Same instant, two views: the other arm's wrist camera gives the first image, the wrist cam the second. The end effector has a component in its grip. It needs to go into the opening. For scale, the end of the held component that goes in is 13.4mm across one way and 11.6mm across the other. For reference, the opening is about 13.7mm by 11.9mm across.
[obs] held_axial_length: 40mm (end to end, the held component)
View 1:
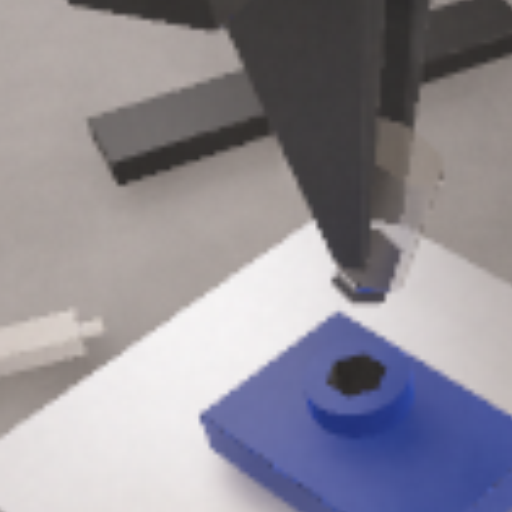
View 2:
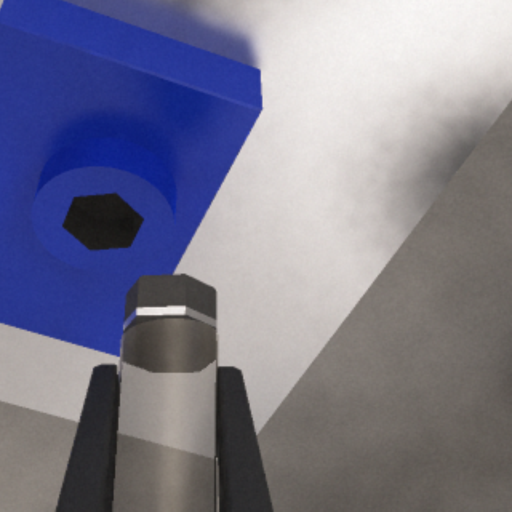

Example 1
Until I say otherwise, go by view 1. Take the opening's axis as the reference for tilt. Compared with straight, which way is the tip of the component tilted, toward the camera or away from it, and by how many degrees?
Away from the camera, 11.9°
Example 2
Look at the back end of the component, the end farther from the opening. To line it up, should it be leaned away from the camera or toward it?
Away
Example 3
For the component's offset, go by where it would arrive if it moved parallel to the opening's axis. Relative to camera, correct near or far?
Near
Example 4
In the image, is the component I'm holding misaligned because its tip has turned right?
No
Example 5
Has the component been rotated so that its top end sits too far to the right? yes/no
yes
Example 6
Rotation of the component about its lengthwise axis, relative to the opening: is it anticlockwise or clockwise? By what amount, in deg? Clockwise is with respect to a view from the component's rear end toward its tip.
1.3 degrees anticlockwise
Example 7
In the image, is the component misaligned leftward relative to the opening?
No
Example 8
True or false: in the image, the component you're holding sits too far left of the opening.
False
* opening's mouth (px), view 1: (356, 374)
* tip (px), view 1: (361, 283)
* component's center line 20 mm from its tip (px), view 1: (381, 221)
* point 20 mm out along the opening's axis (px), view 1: (341, 306)
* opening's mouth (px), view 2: (102, 222)
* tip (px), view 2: (170, 289)
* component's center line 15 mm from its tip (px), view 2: (166, 393)
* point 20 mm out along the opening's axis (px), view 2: (87, 316)
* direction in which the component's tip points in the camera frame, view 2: [0.05, -0.86, 0.51]
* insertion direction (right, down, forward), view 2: [0.07, -0.60, 0.80]
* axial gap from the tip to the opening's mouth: 16 mm
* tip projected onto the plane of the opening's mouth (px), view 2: (175, 216)
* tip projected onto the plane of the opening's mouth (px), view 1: (371, 336)
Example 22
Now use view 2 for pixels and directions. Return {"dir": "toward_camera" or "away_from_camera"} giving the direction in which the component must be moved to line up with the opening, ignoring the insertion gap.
{"dir": "away_from_camera"}
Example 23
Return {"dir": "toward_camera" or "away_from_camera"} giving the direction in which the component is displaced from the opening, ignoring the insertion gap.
{"dir": "toward_camera"}
